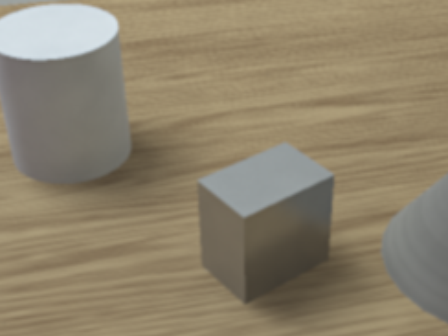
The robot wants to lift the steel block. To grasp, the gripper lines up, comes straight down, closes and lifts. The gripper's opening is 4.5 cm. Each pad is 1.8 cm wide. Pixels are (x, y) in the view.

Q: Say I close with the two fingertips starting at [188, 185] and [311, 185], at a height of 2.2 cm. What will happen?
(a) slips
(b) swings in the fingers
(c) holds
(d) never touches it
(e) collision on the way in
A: e
